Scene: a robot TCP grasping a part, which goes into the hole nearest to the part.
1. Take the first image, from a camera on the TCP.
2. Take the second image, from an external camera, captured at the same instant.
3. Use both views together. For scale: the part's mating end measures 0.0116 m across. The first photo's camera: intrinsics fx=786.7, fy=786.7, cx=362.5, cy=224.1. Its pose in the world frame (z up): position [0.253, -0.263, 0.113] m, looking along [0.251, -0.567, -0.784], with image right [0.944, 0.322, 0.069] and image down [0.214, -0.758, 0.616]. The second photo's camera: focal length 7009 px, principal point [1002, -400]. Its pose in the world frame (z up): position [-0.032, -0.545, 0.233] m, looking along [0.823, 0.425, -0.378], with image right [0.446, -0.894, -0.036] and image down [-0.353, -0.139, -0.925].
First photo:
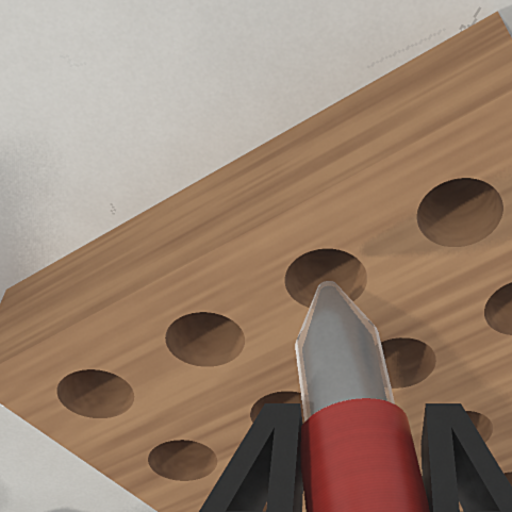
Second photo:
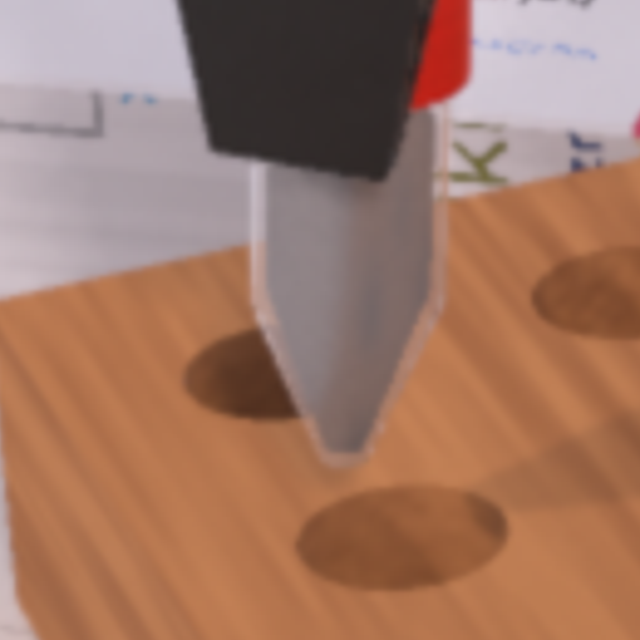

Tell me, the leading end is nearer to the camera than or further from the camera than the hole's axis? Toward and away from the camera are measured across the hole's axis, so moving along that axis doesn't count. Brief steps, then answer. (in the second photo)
The second photo: leading end at [344, 457], hole at [402, 537]
The first photo: leading end at [327, 287], hole at [326, 280]
Let g be the gap along the axis, d the offset away from the second photo's camera, and s the offset to the right in the second photo
s ≈ -3.1 mm
In the second photo it looks 5.0 mm out along the axis: 0.87 g + 0.49 d = 5.0
In the first photo it looks 0.2 mm across the axis (right is positive): 0.97 d + 0.25 s = 0.2
Solving: g = 5.2 mm, d = 1.0 mm
Answer: further
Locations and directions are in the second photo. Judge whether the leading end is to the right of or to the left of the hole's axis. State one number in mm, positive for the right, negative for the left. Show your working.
Leading end at [344, 457], hole at [402, 537]
Gap along the axis ≈ 5.2 mm
Pushed straight in, it lands at [350, 534]
Its miss has a component of 52.1 px to the left
Scale that way ≈ 16.66 px/mm
Offset = 52.1 / 16.66 = 3.1 mm
Answer: -3.1
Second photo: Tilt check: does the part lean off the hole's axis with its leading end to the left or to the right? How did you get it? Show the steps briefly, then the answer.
Leading end at [344, 457]
10 mm back along its center line: [347, 304]
If it were straight, that would be at [332, 310]
The difference has a component of 16.0 px to the right
At about 16.86 px/mm, that's 16.0 / 16.86 = 0.9 mm
Its tail end leans asin(0.9 / 10) = 5° that way, so its leading end points to the left
Answer: left
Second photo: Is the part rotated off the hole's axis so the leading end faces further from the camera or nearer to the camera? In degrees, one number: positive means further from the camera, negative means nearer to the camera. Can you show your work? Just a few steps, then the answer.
Leading end at [344, 457]
10 mm back along its center line: [347, 304]
If it were straight, that would be at [332, 310]
The difference has a component of 5.7 px further from the camera
At about 7.8 px/mm, that's 5.7 / 7.8 = 0.7 mm
Its tail end leans asin(0.7 / 10) = 4° that way, so its leading end points nearer to the camera
Answer: -4
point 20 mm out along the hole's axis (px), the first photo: [330, 379]
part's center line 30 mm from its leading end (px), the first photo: [360, 469]
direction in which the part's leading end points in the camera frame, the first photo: [-0.16, -0.67, 0.73]
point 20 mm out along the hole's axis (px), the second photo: [379, 241]
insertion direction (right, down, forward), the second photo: [0.04, 0.93, 0.38]
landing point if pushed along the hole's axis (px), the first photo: [326, 264]
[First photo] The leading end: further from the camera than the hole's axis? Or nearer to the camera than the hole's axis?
nearer
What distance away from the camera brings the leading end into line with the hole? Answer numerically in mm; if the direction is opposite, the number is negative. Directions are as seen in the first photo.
3.3
